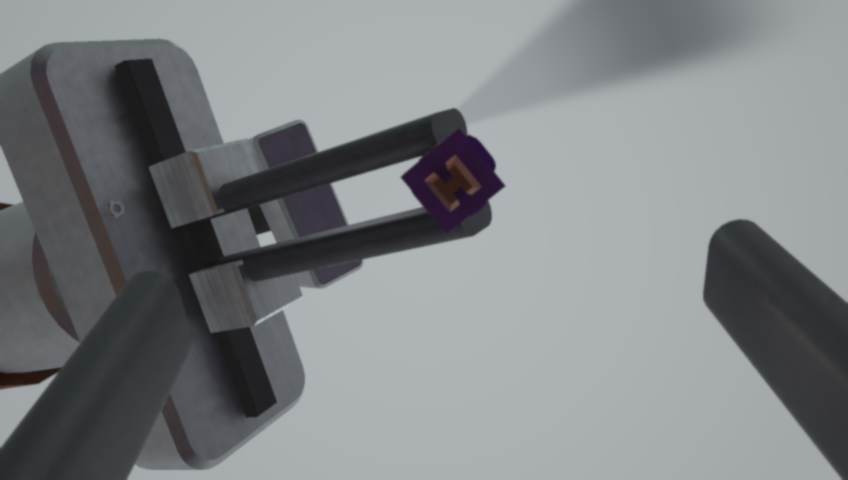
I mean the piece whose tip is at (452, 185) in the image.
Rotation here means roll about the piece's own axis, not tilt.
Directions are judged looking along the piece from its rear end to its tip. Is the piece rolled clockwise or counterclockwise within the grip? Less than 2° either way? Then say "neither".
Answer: Clockwise
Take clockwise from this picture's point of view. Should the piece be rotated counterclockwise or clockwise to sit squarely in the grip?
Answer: Clockwise
